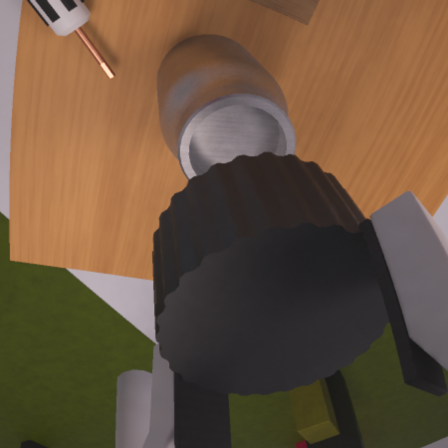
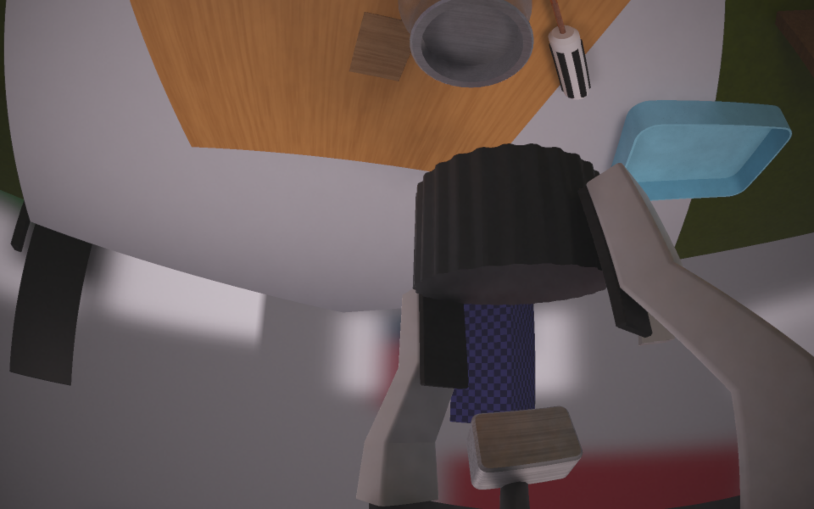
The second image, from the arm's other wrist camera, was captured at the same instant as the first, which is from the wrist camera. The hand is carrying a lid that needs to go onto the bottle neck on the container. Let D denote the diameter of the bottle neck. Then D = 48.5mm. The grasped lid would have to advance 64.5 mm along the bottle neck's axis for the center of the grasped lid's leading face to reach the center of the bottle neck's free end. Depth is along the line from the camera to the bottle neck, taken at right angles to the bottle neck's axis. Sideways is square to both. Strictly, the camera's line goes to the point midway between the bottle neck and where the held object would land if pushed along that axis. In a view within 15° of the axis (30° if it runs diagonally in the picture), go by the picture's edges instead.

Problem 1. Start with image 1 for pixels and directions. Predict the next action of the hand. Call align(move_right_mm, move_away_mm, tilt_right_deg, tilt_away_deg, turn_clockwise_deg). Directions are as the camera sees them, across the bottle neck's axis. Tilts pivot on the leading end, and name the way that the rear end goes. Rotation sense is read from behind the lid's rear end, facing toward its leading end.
align(4.9, 6.5, -1, 1, 0)
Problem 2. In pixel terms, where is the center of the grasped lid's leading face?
[257, 247]
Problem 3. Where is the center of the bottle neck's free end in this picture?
[238, 151]
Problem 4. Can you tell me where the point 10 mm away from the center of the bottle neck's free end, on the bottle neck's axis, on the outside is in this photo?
[243, 162]
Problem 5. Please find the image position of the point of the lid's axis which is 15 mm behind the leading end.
[270, 287]
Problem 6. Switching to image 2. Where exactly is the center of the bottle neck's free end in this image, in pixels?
[472, 46]
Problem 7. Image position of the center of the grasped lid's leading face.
[509, 196]
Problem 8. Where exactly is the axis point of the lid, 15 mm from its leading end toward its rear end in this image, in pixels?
[513, 244]
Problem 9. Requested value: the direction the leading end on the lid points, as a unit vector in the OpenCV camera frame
[0.04, -0.96, 0.28]
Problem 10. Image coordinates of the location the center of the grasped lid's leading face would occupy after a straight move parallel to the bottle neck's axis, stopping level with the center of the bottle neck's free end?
[489, 55]
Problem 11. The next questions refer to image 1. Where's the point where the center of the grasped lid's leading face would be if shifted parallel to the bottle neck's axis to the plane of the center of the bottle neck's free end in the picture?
[221, 141]
